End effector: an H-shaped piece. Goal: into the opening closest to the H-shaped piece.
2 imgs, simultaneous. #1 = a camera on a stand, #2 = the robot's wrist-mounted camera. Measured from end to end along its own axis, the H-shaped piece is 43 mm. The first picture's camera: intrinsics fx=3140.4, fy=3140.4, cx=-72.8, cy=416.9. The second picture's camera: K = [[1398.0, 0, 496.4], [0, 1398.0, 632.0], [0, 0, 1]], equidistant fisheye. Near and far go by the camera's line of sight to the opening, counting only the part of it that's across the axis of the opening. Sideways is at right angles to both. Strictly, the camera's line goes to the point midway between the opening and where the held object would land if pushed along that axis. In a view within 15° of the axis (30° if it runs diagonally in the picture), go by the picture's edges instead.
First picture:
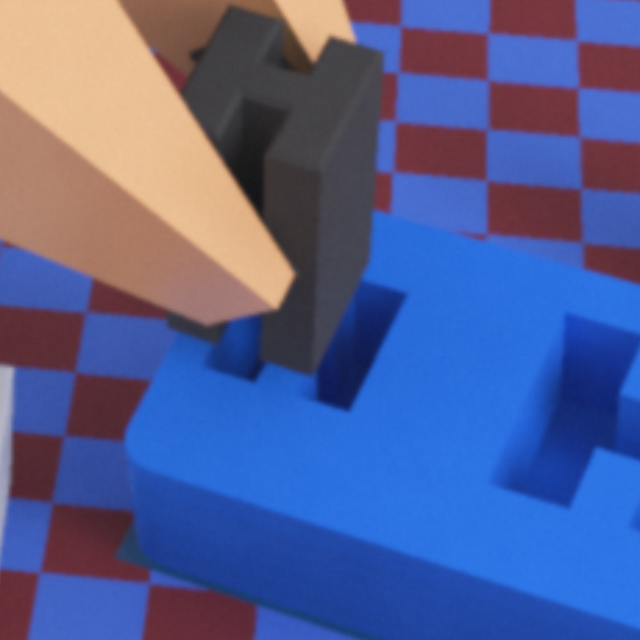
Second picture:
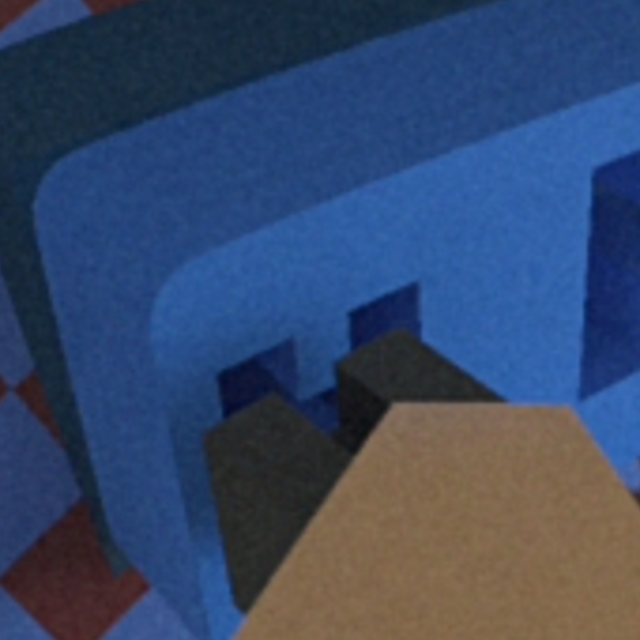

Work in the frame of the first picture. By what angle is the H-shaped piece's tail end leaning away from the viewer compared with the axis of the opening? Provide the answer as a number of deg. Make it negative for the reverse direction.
-1.6

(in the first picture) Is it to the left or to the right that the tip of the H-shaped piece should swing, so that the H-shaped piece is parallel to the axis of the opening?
Right

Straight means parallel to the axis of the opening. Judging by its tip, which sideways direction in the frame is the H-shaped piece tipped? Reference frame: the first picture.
Left

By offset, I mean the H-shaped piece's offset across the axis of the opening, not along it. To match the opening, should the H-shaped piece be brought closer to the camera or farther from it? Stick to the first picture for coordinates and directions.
Closer

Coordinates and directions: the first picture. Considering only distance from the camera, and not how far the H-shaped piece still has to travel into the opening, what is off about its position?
It is too far from the camera
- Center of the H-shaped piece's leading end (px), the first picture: x=269, y=297
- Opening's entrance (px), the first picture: x=305, y=329
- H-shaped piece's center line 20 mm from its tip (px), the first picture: x=271, y=202
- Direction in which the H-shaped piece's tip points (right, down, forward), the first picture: [0.07, 0.56, 0.82]
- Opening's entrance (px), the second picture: x=329, y=416
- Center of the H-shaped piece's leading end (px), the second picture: x=308, y=463
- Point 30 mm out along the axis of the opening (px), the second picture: x=550, y=616
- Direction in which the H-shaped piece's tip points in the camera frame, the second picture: [-0.67, -0.57, 0.47]
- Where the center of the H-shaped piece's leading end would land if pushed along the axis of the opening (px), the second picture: x=281, y=437
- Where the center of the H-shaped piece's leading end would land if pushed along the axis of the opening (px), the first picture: x=270, y=317

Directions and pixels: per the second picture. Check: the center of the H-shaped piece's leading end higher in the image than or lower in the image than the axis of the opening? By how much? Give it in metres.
0.0042 m lower
